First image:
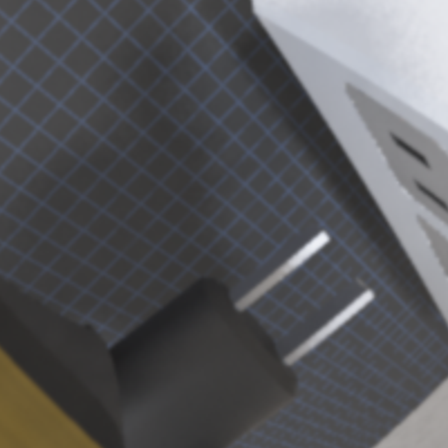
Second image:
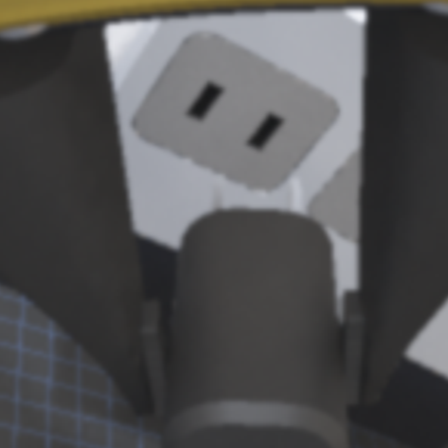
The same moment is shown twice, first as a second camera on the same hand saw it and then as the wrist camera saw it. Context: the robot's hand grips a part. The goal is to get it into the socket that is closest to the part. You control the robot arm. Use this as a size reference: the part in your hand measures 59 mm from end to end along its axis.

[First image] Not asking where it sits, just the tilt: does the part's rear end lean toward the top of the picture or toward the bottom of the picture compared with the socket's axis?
Up

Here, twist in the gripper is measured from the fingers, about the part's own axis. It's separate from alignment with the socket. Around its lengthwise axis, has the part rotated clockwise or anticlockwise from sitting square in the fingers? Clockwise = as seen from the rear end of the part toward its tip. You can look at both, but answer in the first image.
Clockwise

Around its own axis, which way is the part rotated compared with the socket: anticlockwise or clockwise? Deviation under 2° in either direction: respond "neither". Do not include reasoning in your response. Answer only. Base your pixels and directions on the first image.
Anticlockwise

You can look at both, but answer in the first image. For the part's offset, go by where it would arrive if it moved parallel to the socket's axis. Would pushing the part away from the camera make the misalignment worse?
Yes

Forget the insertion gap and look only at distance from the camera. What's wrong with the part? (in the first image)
Too far from the camera.

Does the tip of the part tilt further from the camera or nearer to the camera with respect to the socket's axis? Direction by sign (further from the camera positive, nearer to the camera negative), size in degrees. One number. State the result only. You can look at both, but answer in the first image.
1

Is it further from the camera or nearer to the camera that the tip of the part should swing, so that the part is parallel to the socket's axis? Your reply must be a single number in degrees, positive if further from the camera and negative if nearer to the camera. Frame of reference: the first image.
-1
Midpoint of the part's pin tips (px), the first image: [344, 258]
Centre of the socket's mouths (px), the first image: [421, 174]
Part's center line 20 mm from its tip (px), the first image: [246, 338]
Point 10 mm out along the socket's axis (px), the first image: [375, 219]
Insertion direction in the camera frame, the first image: [0.74, -0.67, -0.02]
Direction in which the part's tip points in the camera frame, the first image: [0.77, -0.64, -0.02]
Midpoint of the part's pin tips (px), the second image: [256, 190]
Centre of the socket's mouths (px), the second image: [235, 116]
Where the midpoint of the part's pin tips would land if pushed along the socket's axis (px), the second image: [252, 137]
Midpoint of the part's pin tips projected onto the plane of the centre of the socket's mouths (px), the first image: [421, 185]
